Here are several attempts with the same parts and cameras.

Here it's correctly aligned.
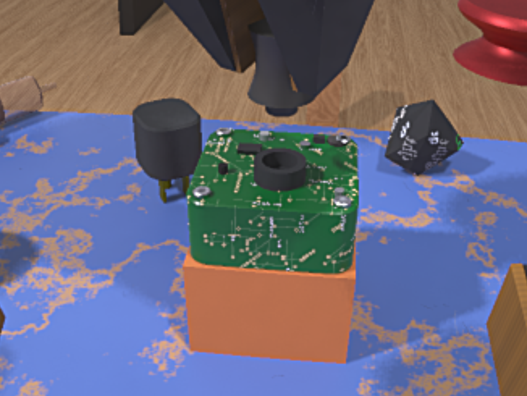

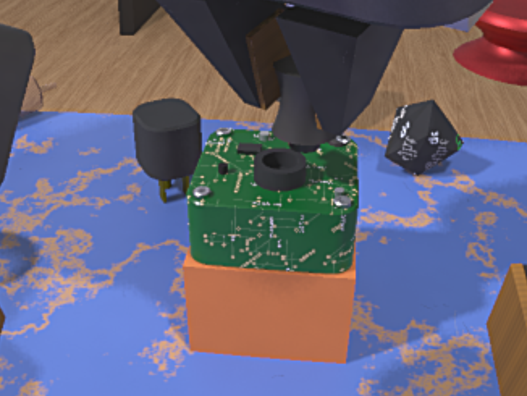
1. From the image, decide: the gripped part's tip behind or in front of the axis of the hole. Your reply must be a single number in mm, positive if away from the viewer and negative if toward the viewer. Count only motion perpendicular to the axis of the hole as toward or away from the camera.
-1.1

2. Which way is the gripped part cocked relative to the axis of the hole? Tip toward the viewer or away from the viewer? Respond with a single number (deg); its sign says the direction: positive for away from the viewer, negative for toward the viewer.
-1

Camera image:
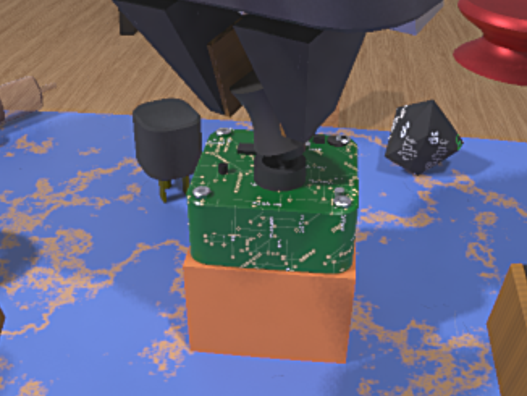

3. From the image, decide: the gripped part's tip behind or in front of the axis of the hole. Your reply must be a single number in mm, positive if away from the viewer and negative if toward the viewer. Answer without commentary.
-0.7

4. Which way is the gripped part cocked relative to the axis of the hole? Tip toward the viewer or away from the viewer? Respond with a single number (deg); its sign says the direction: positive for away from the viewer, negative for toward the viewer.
-2
